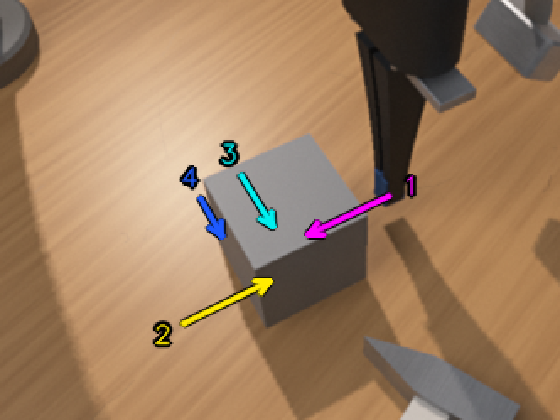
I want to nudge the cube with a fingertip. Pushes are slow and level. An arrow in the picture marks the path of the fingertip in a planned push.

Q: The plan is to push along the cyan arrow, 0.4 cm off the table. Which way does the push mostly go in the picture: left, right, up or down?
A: down

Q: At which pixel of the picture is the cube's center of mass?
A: [288, 230]

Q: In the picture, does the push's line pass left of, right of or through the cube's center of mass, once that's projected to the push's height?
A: Through it

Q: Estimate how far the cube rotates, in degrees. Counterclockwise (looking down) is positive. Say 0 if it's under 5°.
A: 0
